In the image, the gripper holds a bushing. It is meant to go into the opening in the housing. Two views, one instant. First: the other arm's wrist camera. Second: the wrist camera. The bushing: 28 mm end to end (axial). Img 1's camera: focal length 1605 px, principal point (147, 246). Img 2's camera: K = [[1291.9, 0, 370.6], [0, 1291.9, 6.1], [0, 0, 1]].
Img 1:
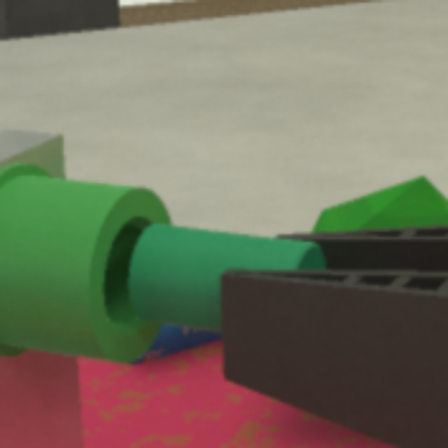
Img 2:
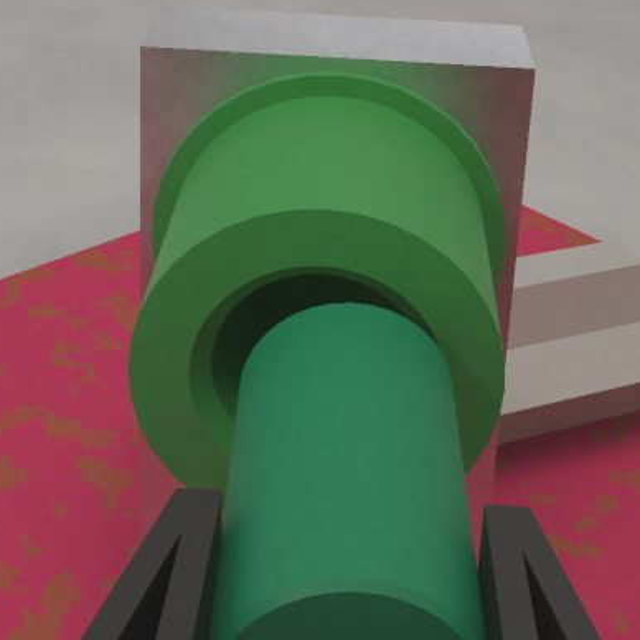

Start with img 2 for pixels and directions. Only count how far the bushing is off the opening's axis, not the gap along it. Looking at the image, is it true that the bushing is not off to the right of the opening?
No
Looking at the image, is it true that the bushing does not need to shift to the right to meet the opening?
Yes
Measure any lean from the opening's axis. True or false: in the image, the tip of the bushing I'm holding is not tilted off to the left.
False
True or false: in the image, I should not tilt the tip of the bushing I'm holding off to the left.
True
